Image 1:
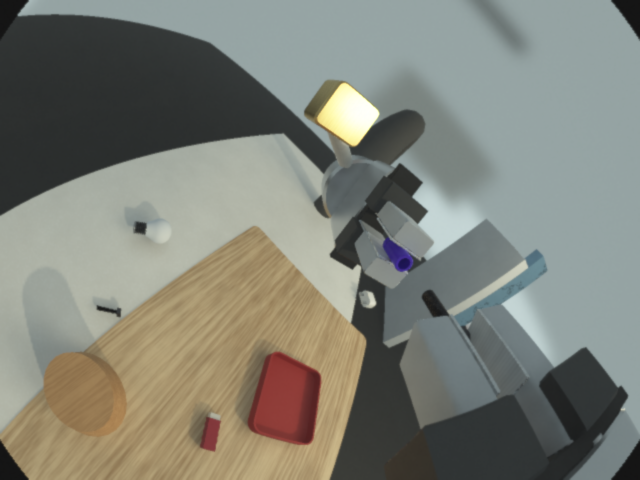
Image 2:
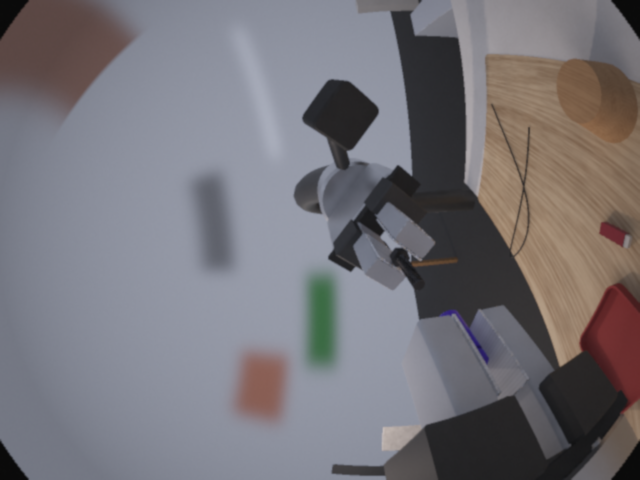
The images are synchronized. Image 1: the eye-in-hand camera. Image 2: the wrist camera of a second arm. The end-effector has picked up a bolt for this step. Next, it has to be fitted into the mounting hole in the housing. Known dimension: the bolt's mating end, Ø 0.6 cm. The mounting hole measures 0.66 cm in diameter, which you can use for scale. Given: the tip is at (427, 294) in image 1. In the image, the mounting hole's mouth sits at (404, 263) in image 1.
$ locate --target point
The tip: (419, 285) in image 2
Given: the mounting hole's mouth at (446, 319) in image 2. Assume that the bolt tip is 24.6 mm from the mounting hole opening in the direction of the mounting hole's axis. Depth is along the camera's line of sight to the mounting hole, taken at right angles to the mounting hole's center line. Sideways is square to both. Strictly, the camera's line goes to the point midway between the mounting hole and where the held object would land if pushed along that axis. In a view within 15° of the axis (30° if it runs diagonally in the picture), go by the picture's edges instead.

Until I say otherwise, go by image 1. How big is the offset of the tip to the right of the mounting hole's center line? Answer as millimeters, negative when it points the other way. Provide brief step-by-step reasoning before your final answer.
Tip at (427, 294), mounting hole at (404, 263)
Gap along the axis ≈ 24.6 mm
Pushed straight in, it lands at (407, 265)
Its miss has a component of 1.9 px right
Scale that way ≈ 2.0 px/mm
Offset = 1.9 / 2.0 = 1.0 mm
=> 1.0
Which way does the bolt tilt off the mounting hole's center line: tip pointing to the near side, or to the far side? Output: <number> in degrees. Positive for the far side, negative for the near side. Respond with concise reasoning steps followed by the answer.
If it were straight, the bolt would be seen about 47° from end-on
It's seen about 47° from end-on
Its rear end leans 47 - 47 = 0°
=> 0
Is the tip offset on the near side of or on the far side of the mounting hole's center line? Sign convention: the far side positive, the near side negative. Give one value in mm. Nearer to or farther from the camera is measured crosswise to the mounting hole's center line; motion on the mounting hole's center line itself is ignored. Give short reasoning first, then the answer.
Image 1: tip at (427, 294), mounting hole at (404, 263)
Image 2: tip at (419, 285), mounting hole at (446, 319)
Let g be the gap along the axis, d the offset away from image 1's camera, and s the offset to the right in image 1
s ≈ 1.0 mm
In image 1 it looks 16.6 mm out along the axis: 0.61 g + 0.79 d - 0.01 s = 16.6
In image 2 it looks 19.4 mm out along the axis: 0.82 g - 0.52 d + 0.23 s = 19.4
Solving: g = 24.6 mm, d = 2.0 mm
=> 2.0
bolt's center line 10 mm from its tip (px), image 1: (437, 310)
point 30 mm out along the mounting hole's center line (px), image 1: (429, 301)
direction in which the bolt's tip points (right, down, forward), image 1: [-0.04, -0.41, 0.91]
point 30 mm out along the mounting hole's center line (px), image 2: (416, 274)
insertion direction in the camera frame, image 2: [0.05, 0.42, -0.91]
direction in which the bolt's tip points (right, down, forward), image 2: [0.05, 0.42, -0.91]
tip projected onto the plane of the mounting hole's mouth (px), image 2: (443, 323)
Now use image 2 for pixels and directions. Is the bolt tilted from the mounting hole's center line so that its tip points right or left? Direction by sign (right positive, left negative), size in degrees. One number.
0
